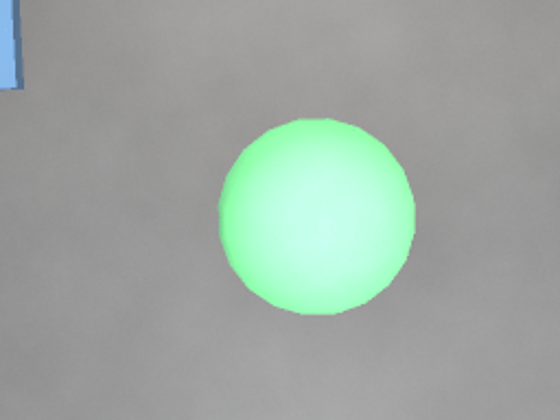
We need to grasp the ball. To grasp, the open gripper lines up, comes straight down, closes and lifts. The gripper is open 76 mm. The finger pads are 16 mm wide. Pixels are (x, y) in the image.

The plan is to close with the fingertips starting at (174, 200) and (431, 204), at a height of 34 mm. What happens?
It's held firmly, and lifts cleanly.
